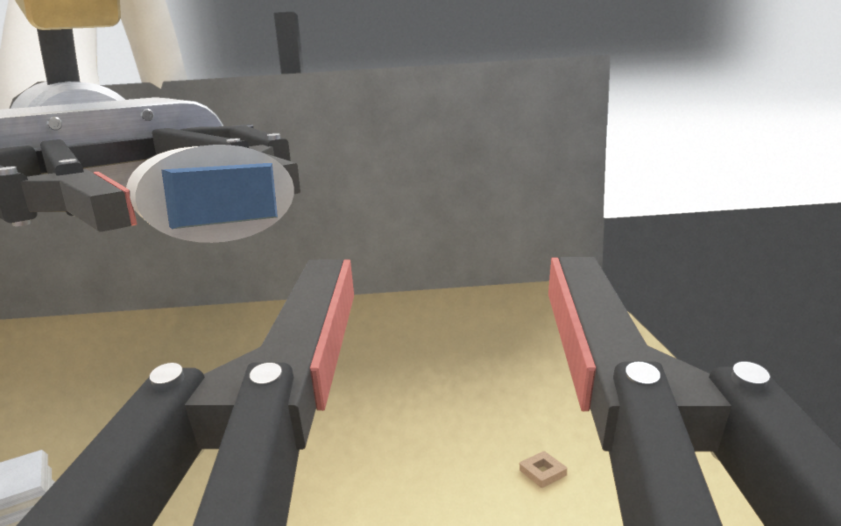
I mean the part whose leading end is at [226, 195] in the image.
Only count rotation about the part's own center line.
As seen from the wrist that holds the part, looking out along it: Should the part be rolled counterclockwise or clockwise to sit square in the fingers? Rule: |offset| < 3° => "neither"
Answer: Clockwise
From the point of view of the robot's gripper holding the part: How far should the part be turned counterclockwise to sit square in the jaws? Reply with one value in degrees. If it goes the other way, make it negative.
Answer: -5
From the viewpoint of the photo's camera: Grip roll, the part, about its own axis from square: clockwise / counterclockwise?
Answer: Clockwise
